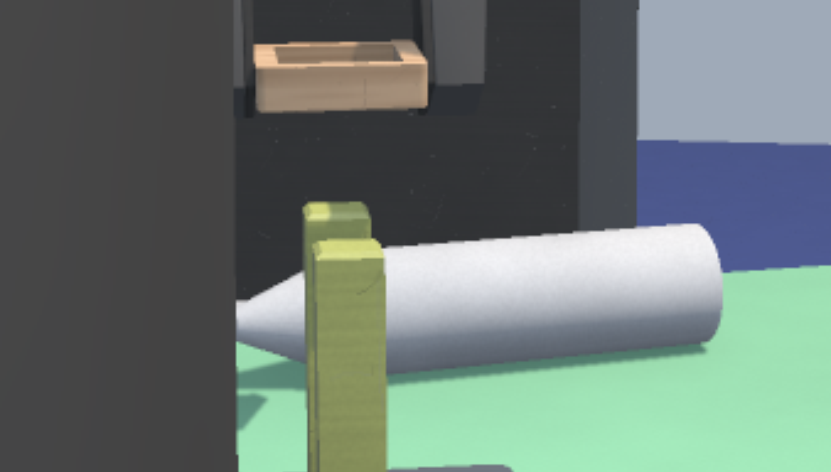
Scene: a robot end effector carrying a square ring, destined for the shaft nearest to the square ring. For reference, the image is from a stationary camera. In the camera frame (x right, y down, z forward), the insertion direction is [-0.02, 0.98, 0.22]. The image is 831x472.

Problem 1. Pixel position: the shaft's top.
(336, 207)
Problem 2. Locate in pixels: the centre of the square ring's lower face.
(338, 97)
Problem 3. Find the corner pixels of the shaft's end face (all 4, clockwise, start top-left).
(308, 203), (360, 201), (364, 212), (311, 213)
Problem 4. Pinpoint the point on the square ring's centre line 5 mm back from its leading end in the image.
(337, 64)
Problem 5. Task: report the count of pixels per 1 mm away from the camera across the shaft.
1.3
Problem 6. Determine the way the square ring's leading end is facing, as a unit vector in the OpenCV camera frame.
[0.00, 0.98, 0.22]
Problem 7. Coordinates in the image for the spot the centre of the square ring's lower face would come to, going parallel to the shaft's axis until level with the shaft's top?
(340, 207)
